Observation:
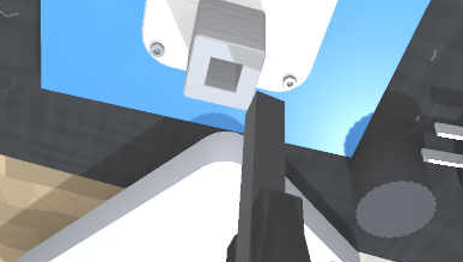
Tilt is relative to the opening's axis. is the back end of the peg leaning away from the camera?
no

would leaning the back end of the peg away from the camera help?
yes

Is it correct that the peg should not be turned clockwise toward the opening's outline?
Yes

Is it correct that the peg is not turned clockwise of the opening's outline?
No

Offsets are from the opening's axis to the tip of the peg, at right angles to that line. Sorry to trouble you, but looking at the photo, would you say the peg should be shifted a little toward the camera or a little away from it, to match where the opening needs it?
toward

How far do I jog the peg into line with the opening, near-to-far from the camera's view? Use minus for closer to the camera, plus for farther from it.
-3.3 mm

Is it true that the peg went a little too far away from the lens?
Yes

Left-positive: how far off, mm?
-11.8 mm
